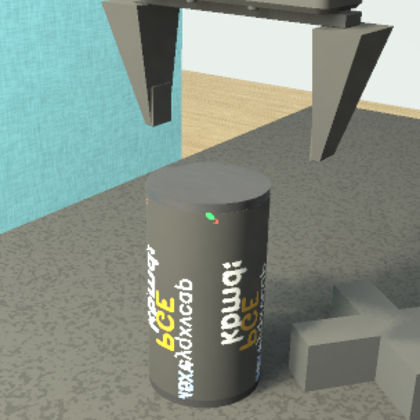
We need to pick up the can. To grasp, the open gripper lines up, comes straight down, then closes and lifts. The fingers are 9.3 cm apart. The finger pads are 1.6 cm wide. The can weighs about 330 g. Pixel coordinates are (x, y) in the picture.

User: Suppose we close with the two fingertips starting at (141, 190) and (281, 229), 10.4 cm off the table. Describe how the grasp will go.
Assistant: It's held firmly, and lifts cleanly.
